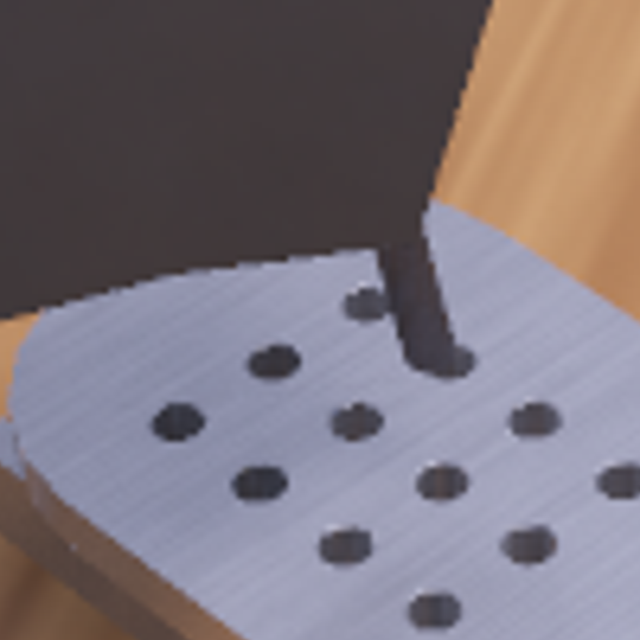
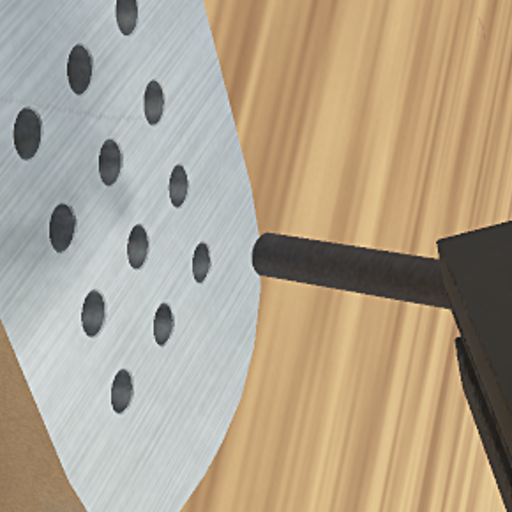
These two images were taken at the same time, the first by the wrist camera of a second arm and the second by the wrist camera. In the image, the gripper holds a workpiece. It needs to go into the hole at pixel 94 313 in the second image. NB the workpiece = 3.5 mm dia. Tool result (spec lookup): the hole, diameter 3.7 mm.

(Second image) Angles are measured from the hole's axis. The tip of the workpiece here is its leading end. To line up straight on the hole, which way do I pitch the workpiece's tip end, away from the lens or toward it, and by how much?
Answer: Toward the lens, 7.0°
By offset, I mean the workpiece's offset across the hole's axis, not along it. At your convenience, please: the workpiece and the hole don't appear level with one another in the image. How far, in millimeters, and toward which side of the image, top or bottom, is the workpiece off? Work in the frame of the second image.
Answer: Toward the top, 6 mm
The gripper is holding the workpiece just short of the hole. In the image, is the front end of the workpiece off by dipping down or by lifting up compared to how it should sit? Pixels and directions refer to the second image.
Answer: up
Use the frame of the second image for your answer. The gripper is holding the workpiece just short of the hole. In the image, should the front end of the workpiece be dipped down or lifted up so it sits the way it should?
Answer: down
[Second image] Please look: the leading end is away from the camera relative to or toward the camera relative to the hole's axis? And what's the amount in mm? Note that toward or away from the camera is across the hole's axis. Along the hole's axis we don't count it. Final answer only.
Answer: Away, 7 mm
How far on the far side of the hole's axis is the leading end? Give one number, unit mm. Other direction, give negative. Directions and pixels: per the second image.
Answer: 7
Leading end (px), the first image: (431, 356)
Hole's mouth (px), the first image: (345, 545)
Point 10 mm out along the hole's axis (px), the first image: (332, 434)
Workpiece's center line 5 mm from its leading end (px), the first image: (416, 304)
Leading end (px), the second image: (260, 253)
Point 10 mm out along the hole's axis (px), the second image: (206, 324)
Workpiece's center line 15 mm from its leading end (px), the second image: (436, 282)
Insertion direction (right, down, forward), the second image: [-0.84, -0.09, 0.53]
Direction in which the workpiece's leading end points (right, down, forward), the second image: [-0.76, -0.18, 0.63]
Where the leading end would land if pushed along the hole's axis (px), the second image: (139, 245)
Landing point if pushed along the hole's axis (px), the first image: (442, 480)
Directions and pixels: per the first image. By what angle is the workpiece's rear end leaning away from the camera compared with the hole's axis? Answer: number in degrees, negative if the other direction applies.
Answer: -4.8
